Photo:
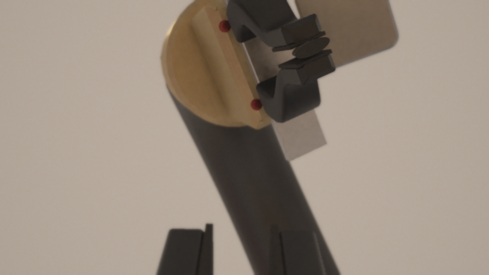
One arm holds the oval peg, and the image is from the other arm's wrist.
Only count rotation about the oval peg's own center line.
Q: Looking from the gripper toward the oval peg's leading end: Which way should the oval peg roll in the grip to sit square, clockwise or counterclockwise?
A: Counterclockwise
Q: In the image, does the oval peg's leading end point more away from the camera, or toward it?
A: Toward
